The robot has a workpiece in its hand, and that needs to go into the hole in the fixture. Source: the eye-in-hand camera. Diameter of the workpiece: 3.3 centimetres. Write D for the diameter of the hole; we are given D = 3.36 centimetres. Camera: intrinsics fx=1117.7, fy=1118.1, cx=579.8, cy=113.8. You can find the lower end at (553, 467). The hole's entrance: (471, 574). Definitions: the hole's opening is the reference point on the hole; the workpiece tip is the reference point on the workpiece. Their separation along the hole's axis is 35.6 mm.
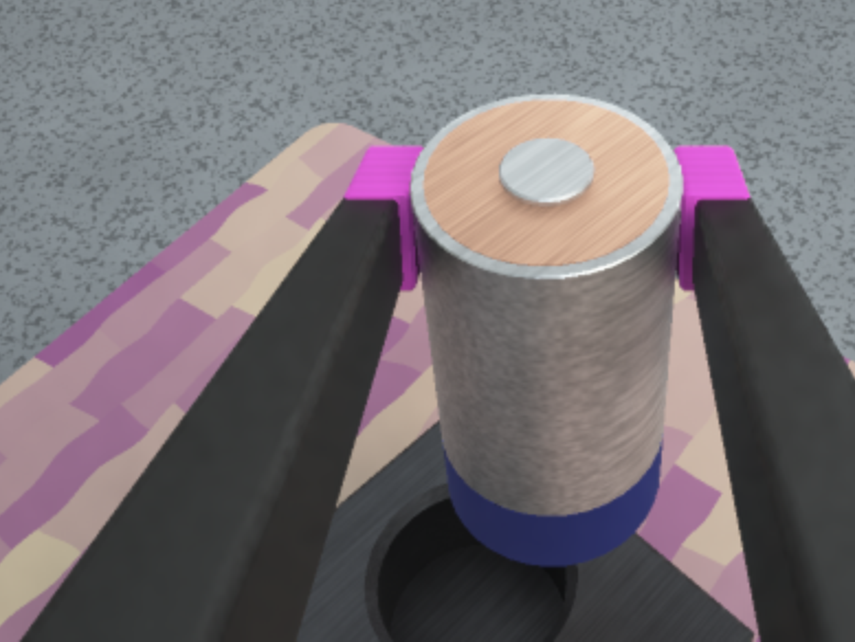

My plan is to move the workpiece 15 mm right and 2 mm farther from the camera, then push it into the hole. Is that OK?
No. That move goes the wrong way. Tilt the workpiece's back end 2° closer to the camera, pivoting on its lower end. Shift the workpiece 15 mm left and 2 mm farther from the camera. Then slide it straight in.
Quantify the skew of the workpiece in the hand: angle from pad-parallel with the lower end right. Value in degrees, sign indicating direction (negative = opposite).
0
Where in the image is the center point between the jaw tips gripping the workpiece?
(550, 192)
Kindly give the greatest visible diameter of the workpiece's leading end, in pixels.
212 px
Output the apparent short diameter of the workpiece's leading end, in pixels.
185 px
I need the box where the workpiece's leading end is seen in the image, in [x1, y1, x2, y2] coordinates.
[447, 381, 660, 567]
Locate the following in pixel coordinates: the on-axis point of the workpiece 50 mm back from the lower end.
(548, 239)
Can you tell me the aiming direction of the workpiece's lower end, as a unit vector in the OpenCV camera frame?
[0.00, 0.78, 0.63]
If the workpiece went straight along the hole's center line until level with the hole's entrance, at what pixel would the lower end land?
(556, 577)
